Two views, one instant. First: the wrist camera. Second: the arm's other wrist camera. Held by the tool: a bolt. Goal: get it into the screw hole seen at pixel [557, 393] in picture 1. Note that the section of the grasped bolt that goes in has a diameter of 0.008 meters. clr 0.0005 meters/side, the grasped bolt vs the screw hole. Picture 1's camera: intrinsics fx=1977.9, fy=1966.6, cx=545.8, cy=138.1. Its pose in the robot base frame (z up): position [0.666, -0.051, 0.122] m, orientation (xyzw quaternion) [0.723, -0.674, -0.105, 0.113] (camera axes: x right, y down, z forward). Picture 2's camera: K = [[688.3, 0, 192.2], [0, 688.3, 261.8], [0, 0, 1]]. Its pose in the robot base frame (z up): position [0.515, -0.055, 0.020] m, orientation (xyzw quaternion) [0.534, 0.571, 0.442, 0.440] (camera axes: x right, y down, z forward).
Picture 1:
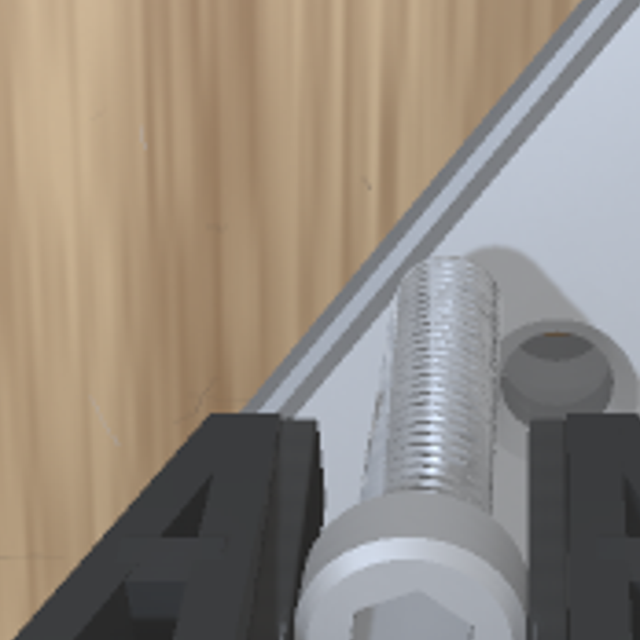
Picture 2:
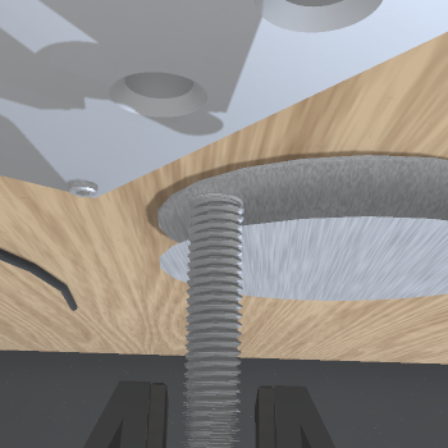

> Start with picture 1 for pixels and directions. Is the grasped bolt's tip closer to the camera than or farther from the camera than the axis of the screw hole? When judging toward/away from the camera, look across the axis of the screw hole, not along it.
Closer
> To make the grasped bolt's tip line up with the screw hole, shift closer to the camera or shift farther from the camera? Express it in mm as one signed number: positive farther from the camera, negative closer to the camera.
11.7
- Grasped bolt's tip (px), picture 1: [448, 302]
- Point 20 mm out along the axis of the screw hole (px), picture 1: [558, 515]
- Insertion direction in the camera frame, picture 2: [0.03, -0.97, 0.22]
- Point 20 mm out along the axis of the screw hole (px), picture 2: [151, 243]
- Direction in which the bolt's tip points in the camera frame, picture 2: [0.03, -0.96, 0.26]
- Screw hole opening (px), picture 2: [158, 96]
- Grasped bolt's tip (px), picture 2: [216, 201]
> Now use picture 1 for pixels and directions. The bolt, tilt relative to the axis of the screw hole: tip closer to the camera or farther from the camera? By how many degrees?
Closer, 2 degrees
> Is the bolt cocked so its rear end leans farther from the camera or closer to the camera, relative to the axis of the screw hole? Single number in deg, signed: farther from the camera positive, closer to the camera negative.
2
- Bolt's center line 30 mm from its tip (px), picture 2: [211, 412]
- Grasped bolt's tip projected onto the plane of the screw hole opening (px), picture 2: [218, 134]
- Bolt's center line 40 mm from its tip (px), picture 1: [413, 615]
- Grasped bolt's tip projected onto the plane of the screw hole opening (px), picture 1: [454, 251]
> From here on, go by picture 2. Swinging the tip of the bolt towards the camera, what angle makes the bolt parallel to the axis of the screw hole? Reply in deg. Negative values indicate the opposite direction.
2
